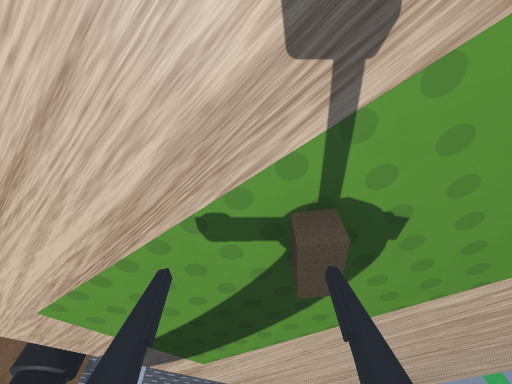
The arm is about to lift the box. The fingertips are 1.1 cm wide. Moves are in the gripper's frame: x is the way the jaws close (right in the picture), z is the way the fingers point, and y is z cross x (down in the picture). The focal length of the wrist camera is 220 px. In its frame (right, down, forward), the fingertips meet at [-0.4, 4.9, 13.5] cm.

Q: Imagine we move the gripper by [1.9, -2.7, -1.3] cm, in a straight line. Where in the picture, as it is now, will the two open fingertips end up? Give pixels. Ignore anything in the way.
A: [191, 265] and [382, 262]

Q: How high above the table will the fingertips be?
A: 5.8 cm

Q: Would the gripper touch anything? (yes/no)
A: no

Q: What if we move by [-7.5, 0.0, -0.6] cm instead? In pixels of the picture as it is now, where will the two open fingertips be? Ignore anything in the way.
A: [36, 283] and [203, 281]

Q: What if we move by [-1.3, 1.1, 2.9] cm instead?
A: [166, 245] and [294, 244]

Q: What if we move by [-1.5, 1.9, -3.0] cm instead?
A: [136, 341] and [306, 337]

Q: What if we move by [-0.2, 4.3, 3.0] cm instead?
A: [189, 268] and [302, 266]

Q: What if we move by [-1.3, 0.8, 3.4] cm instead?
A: [167, 237] and [294, 236]

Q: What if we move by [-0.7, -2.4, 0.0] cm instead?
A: [148, 248] and [323, 246]

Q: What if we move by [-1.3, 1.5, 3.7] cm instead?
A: [171, 240] and [293, 239]

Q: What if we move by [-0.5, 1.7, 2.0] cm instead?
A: [176, 260] and [307, 259]
